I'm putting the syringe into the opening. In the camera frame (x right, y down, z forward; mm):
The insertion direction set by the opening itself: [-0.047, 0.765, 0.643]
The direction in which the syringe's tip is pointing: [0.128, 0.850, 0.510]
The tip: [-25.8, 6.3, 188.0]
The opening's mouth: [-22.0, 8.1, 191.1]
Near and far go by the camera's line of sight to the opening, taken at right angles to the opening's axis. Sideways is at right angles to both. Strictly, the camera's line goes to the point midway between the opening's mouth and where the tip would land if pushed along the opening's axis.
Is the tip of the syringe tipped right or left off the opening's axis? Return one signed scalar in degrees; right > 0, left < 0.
9
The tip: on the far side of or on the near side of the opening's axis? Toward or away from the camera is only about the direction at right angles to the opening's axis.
near side
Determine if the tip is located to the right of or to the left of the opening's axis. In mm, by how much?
4.1 mm left
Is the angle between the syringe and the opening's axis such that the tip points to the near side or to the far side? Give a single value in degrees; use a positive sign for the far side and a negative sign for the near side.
-10
